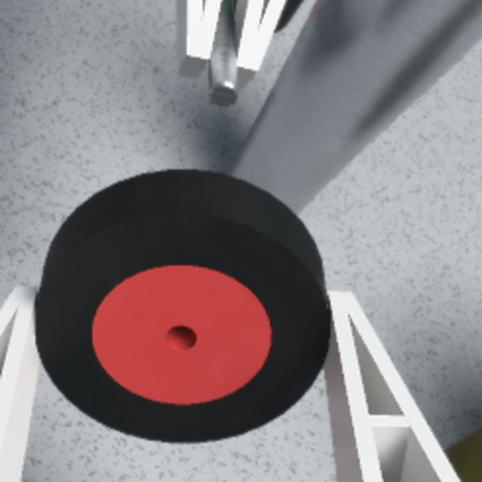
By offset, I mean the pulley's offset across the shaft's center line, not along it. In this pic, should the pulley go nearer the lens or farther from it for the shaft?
Nearer
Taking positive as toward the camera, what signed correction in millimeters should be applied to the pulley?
+25.9 mm
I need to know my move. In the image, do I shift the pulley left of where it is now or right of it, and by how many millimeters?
Right of it, 5.5 mm
